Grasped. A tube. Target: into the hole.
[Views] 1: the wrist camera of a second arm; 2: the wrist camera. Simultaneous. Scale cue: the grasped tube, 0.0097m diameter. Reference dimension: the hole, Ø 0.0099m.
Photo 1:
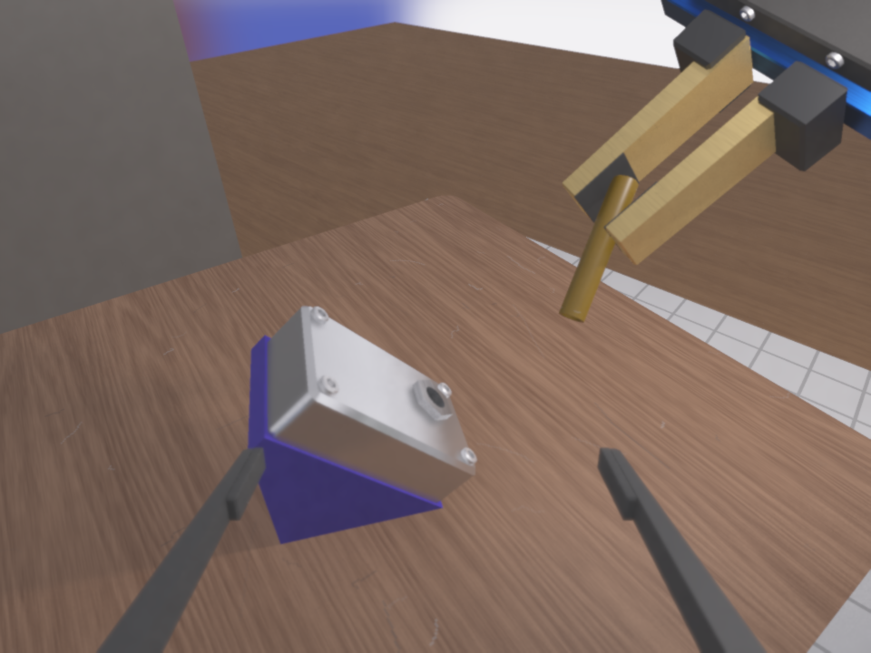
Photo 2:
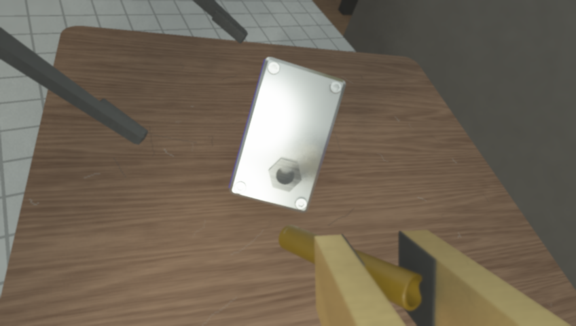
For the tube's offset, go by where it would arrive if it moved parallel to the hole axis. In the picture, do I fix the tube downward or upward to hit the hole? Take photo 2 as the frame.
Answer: Fix it upward in the picture.
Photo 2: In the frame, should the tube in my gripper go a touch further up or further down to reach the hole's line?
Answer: up
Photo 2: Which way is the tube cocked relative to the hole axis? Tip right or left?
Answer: left
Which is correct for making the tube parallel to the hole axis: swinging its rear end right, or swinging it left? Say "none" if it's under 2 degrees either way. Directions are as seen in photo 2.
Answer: left
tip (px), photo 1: (571, 317)
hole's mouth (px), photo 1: (435, 397)
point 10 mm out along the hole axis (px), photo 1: (454, 381)
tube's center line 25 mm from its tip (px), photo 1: (596, 254)
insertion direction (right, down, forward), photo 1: [-0.71, 0.64, 0.30]
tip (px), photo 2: (288, 237)
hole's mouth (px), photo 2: (285, 175)
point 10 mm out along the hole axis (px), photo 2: (286, 178)
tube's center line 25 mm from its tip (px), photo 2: (335, 257)
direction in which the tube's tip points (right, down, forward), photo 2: [-0.60, -0.10, 0.80]
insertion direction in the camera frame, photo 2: [-0.08, -0.12, 0.99]
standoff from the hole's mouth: 56 mm
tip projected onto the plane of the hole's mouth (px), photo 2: (279, 202)
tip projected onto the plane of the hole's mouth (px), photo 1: (459, 409)
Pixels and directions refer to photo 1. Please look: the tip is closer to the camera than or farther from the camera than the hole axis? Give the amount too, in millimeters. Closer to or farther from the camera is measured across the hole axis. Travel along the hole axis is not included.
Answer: 11 mm farther
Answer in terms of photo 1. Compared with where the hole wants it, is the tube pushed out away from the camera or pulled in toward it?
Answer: Pushed out
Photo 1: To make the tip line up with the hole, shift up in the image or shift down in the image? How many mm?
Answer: 9 mm up
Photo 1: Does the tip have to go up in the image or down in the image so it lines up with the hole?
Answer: up
